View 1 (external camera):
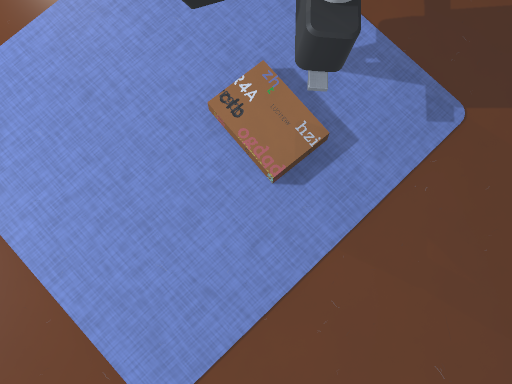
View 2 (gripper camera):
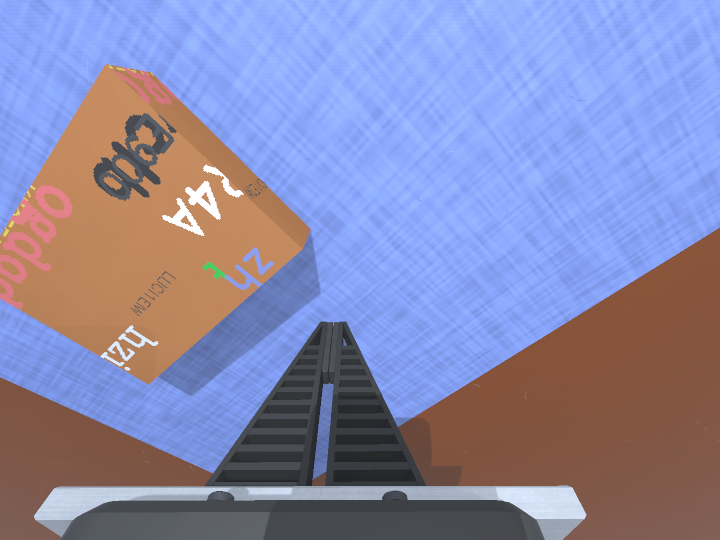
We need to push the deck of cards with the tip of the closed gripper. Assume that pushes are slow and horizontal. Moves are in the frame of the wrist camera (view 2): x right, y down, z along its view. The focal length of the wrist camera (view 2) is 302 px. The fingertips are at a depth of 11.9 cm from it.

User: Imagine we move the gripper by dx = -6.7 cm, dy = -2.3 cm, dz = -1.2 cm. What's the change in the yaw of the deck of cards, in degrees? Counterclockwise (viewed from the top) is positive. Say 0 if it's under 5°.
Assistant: -25

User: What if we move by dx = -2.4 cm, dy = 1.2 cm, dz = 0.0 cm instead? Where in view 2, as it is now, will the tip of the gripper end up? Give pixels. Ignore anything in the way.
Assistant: [272, 359]

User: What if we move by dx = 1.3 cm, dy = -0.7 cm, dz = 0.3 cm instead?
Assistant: [367, 310]
